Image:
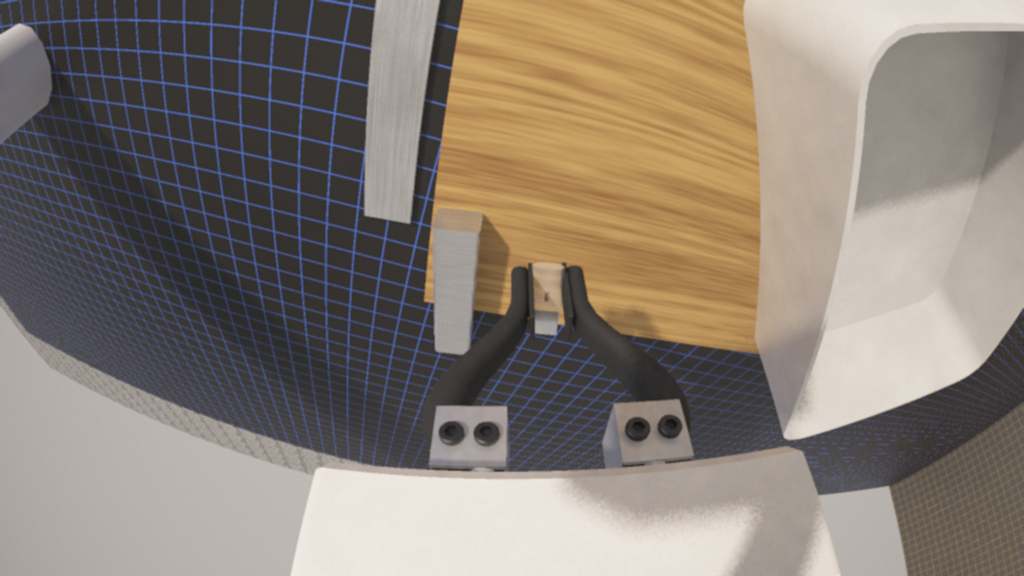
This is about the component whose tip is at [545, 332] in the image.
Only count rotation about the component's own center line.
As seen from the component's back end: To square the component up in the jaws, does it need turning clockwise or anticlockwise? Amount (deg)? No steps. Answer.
anticlockwise, 8°
